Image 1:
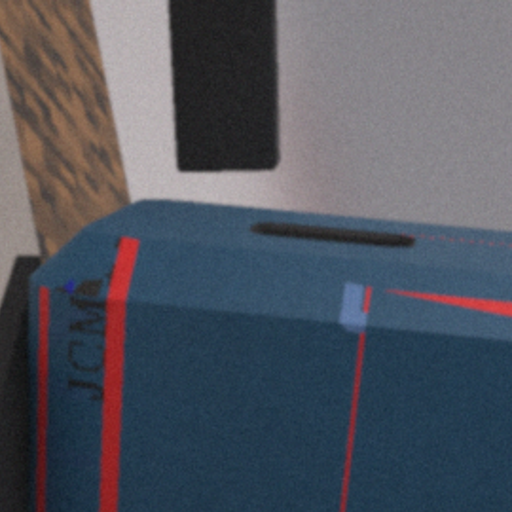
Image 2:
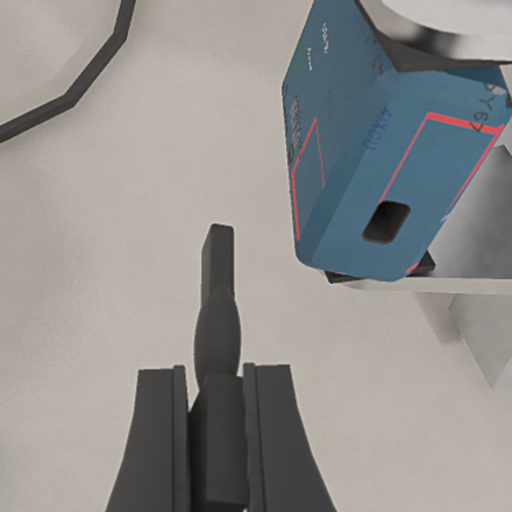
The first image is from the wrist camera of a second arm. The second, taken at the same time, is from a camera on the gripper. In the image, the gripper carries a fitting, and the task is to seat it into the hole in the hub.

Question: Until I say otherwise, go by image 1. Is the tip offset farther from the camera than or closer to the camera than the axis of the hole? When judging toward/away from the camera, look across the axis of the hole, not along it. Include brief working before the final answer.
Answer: Image 1: tip at (228, 169), hole at (332, 234)
Image 2: tip at (217, 238), hole at (385, 222)
Let g be the gap along the axis, d the offset away from image 1's camera, and s the offset to the right in image 1
s ≈ -6.3 mm
In image 1 it looks 3.7 mm out along the axis: 0.99 g + 0.13 d + 0.01 s = 3.7
In image 2 it looks -24.6 mm across the axis (right is positive): -0.91 d + 0.42 s = -24.6
Solving: g = 0.6 mm, d = 24.1 mm
Answer: farther
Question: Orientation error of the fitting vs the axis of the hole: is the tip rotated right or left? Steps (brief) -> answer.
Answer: Tip at (228, 169)
10 mm back along its center line: (222, 8)
If it were straight, that would be at (240, 8)
The difference has a component of 17.0 px left
At about 15.43 px/mm, that's 17.0 / 15.43 = 1.1 mm
Its tail end leans asin(1.1 / 10) = 6° that way, so its tip points right
Answer: right
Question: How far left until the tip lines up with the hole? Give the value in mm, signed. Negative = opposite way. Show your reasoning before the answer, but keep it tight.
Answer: Tip at (228, 169), hole at (332, 234)
Gap along the axis ≈ 0.5 mm
Pushed straight in, it lands at (228, 176)
Its miss has a component of 106.6 px left
Scale that way ≈ 16.89 px/mm
Offset = 106.6 / 16.89 = 6.3 mm
Answer: -6.3
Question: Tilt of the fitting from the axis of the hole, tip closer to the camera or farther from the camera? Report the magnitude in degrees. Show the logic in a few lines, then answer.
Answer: If it were straight, the fitting would be seen about 85° from end-on
It's seen about 84° from end-on
Its tail end leans 85 - 84 = 1° closer to the camera, so its tip points farther from the camera
Answer: farther, 1°
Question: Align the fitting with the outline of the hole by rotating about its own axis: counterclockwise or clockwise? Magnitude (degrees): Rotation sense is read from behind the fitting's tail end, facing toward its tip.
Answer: clockwise, 1°
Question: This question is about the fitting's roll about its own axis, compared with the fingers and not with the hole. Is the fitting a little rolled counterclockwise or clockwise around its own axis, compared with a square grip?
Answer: clockwise
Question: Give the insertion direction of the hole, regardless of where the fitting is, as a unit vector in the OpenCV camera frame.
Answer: [-0.07, 0.92, 0.38]
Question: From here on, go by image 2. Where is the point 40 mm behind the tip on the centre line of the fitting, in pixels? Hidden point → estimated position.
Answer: (216, 482)
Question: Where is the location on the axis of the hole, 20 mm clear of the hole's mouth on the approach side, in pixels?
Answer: (404, 324)
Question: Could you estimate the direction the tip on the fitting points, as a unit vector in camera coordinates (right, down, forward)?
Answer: [0.02, -0.84, 0.55]
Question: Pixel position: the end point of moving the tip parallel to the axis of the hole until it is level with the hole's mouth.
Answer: (217, 236)
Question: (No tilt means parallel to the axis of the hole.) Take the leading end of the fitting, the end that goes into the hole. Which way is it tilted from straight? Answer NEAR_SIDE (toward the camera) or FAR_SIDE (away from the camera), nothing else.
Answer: NEAR_SIDE
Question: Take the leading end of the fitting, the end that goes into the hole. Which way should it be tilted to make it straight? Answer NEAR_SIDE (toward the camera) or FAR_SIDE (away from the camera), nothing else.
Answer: FAR_SIDE
